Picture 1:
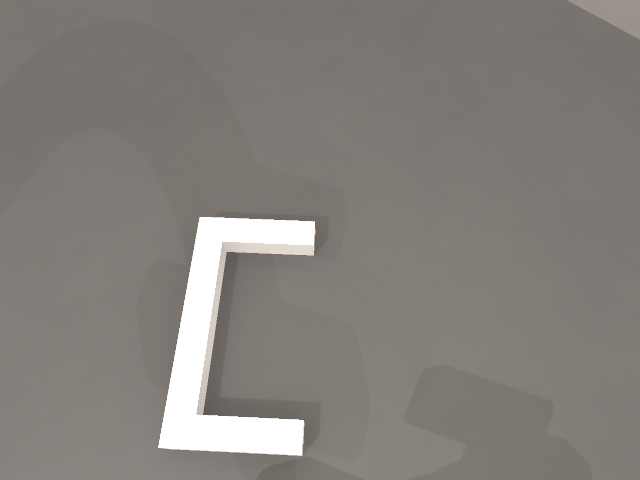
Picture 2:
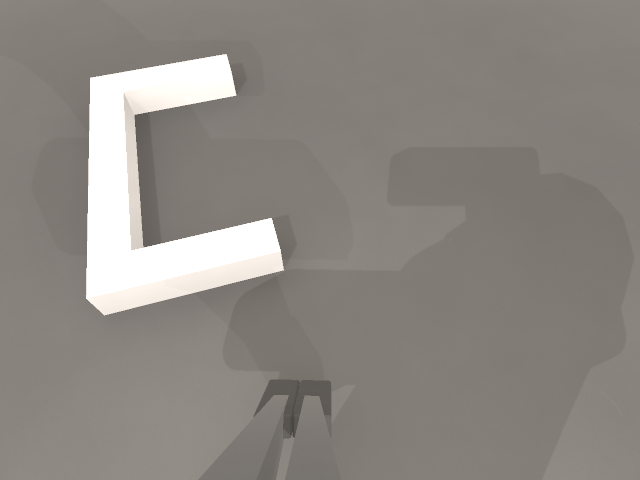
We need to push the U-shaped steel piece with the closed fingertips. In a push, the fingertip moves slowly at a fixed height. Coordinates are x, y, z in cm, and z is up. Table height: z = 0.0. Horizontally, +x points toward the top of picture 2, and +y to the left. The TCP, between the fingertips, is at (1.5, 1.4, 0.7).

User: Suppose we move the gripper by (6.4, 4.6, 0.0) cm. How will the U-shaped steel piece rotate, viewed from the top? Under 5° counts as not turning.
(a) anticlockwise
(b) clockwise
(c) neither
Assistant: c

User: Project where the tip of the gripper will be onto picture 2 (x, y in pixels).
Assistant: (200, 241)

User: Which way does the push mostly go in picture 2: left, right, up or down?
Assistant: up

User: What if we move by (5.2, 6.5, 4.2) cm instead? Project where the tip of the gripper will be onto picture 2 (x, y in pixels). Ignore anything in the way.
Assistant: (112, 205)
